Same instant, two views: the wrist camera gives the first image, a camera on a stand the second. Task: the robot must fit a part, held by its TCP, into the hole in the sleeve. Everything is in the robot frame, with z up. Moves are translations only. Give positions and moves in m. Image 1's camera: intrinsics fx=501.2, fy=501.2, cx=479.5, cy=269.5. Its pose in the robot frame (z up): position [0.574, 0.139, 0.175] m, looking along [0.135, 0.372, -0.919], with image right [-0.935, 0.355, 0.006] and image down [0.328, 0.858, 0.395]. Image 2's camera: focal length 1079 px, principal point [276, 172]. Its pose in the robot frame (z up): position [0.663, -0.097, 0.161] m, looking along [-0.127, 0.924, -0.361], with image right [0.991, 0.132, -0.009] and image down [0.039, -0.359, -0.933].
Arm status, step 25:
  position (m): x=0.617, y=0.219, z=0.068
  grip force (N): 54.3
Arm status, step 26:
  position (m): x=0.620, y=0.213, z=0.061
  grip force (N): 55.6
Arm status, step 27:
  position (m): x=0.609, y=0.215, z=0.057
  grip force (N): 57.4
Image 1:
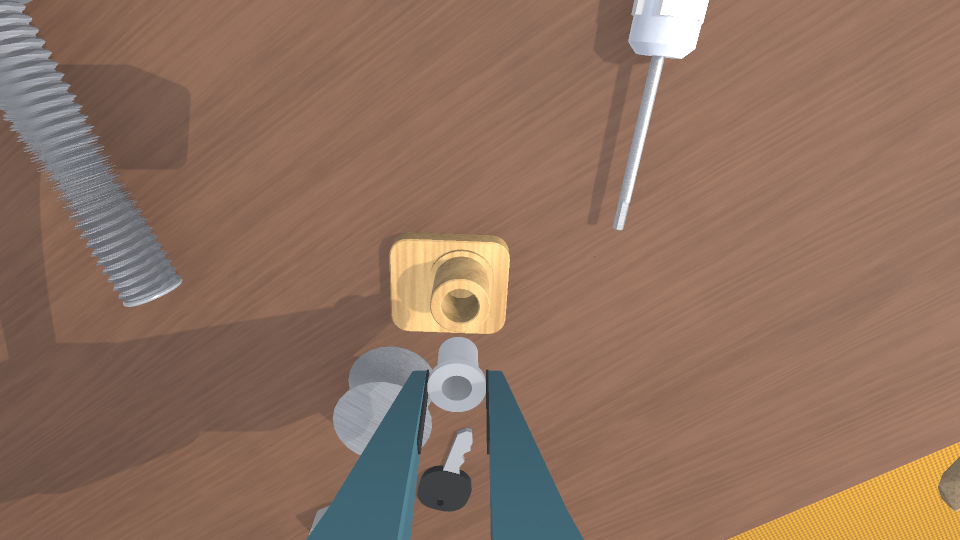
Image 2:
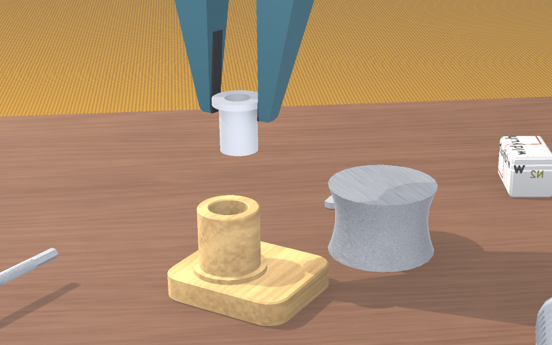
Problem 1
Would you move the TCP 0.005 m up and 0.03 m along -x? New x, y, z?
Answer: x=0.579, y=0.215, z=0.062

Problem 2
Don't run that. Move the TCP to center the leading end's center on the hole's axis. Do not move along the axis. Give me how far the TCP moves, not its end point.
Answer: x=-0.003, y=-0.007, z=0.000

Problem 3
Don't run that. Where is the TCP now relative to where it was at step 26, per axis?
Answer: x=-0.011, y=0.002, z=-0.004
